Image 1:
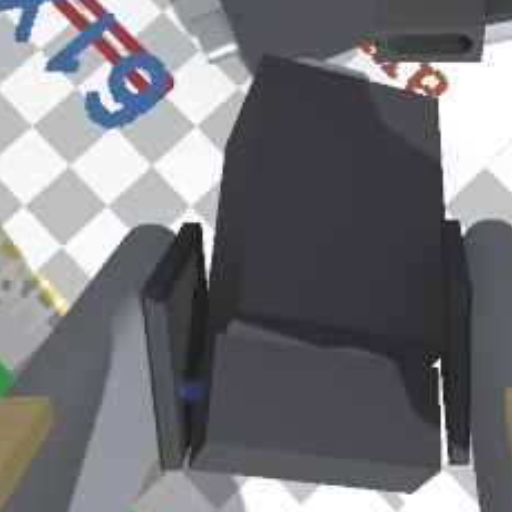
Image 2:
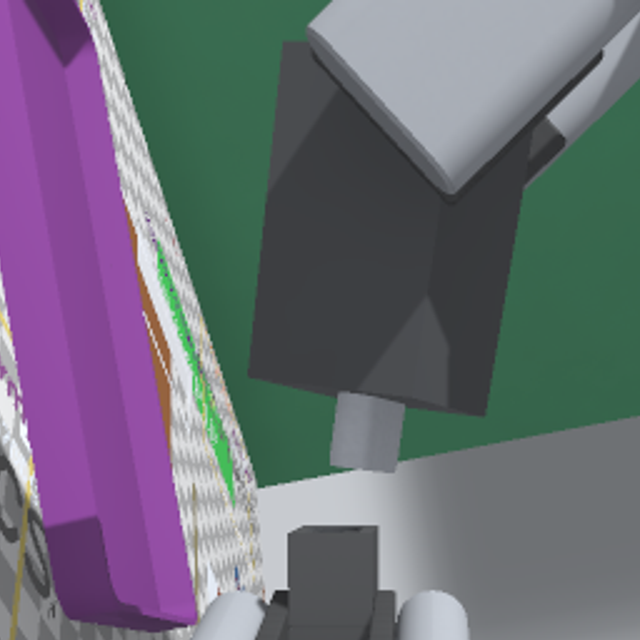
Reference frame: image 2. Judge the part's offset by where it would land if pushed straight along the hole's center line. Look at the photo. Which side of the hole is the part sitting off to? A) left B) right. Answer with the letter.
B

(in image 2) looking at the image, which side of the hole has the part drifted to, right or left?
right

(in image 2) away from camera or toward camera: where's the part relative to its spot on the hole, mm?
away from camera, 14 mm

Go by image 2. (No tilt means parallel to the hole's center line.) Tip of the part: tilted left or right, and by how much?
Left by 8°

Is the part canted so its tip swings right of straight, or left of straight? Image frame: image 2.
Left
